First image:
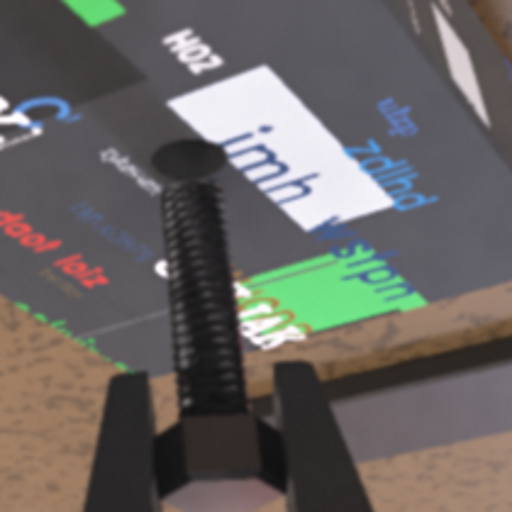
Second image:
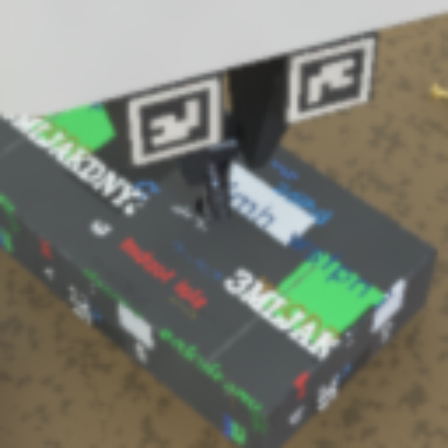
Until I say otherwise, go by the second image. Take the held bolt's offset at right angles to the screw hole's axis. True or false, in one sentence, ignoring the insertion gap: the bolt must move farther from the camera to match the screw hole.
True, it must move farther from the camera.
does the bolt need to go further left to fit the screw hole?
yes
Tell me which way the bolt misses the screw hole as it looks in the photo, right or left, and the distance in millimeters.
Right, 1 millimeter
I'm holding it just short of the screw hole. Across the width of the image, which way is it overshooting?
To the right.
